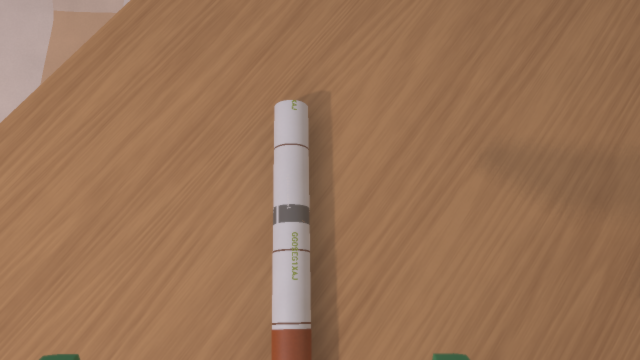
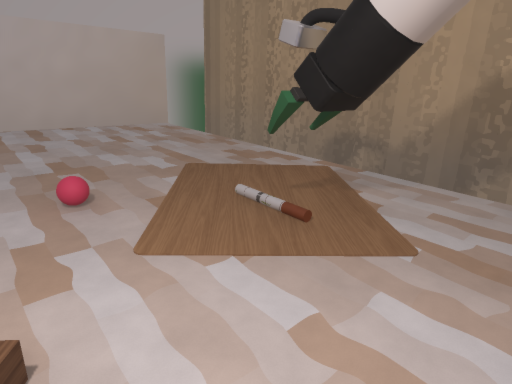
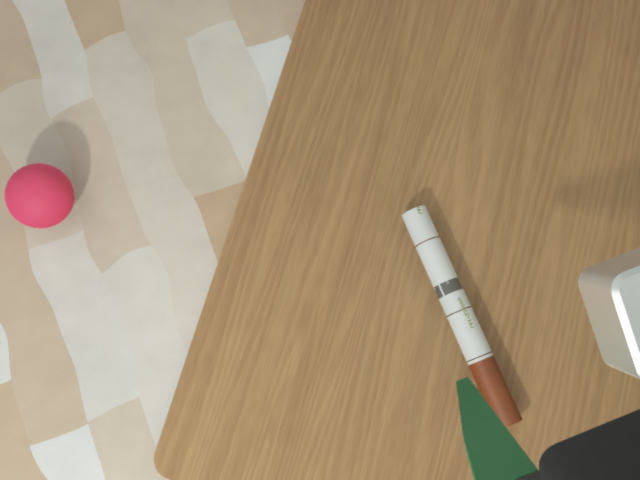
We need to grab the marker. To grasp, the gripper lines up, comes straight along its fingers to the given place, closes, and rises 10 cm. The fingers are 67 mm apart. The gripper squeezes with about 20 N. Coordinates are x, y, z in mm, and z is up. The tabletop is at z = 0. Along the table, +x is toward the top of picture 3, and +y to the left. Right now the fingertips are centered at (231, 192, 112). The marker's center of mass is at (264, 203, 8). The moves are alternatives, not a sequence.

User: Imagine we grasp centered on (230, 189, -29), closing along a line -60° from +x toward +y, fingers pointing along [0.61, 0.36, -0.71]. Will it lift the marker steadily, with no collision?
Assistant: No

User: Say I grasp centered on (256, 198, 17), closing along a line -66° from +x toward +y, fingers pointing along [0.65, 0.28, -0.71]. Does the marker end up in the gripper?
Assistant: No

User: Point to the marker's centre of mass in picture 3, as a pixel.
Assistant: (460, 314)
